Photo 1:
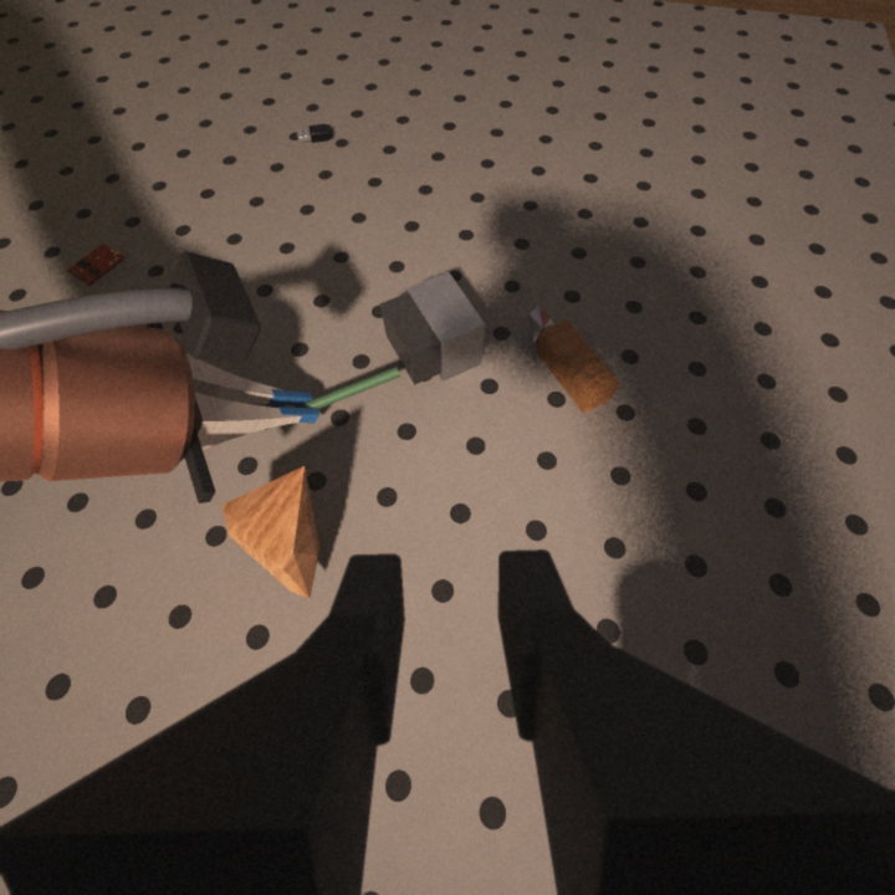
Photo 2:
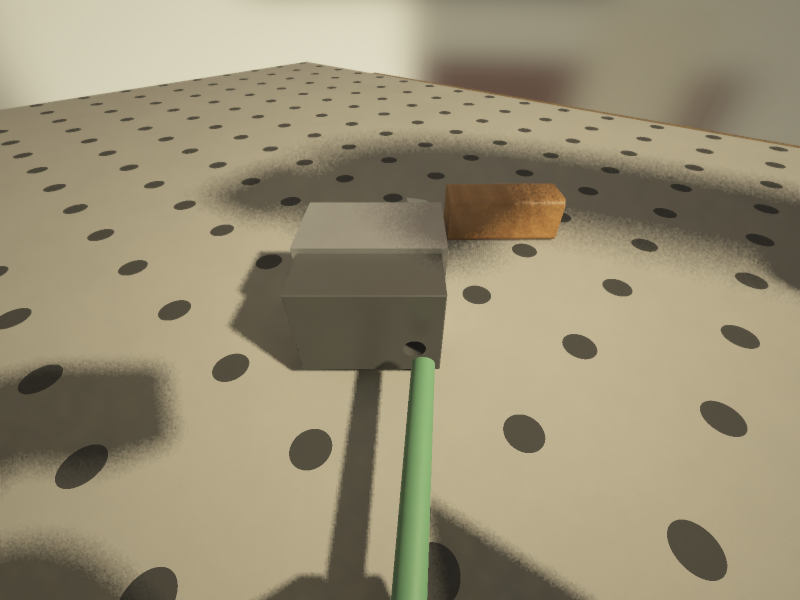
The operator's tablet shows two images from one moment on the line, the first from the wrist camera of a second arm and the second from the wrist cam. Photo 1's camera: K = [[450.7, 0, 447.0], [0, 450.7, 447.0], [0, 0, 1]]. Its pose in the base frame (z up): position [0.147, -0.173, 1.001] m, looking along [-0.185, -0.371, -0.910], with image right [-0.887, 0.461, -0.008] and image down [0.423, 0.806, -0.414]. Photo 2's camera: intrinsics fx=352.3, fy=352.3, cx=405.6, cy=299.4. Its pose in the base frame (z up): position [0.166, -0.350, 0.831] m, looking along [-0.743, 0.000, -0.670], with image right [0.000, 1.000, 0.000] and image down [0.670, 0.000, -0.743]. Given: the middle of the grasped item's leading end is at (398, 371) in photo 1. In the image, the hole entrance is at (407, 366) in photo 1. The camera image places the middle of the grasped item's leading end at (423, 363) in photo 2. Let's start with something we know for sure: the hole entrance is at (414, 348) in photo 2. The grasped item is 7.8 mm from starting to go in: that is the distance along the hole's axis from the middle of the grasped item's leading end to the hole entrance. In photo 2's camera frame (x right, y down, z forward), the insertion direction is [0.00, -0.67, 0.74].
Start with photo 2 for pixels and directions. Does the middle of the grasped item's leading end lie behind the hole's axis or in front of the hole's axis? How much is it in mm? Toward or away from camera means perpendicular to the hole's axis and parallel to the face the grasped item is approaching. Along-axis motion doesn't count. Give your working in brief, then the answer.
Photo 2: tip at (423, 363), hole at (414, 348)
Photo 1: tip at (398, 371), hole at (407, 366)
Let g be the gap along the axis, d the offset away from photo 2's camera, and s the offset to the right in photo 2
s ≈ 2.7 mm
In photo 2 it looks 4.6 mm out along the axis: 0.77 g + 0.64 d - 0.01 s = 4.6
In photo 1 it looks 7.1 mm out along the axis: 0.98 g + 0.14 d - 0.11 s = 7.1
Solving: g = 7.9 mm, d = -2.2 mm
So: in front, 2.2 mm
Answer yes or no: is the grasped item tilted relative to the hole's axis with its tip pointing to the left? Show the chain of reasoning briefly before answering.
Tip at (423, 363)
50 mm back along its center line: (411, 561)
If it were straight, that would be at (431, 558)
The difference has a component of 20.9 px to the left
At about 4.76 px/mm, that's 20.9 / 4.76 = 4.4 mm
Its back end leans asin(4.4 / 50) = 5° that way, so its tip points to the right
So: no
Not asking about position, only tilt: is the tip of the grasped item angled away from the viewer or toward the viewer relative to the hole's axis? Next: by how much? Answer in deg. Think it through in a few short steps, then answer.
Tip at (423, 363)
50 mm back along its center line: (411, 561)
If it were straight, that would be at (431, 558)
The difference has a component of 4.0 px away from the viewer
At about 1.18 px/mm, that's 4.0 / 1.18 = 3.4 mm
Its back end leans asin(3.4 / 50) = 4° that way, so its tip points toward the viewer
So: toward, 4 degrees
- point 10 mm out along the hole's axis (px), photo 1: (394, 371)
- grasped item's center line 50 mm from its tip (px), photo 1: (329, 398)
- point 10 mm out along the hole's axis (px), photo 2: (415, 373)
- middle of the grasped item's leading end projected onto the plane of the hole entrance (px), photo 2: (422, 344)
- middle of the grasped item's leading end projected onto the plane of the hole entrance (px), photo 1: (408, 367)
